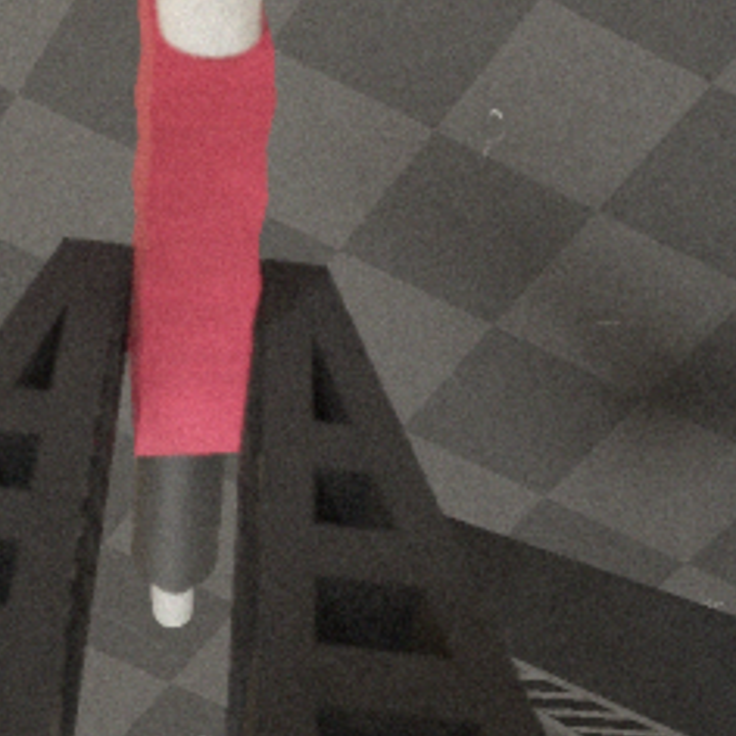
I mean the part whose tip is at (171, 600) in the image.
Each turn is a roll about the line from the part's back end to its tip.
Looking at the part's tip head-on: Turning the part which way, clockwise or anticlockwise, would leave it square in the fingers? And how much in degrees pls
9 degrees anticlockwise
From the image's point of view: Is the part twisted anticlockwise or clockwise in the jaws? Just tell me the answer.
anticlockwise
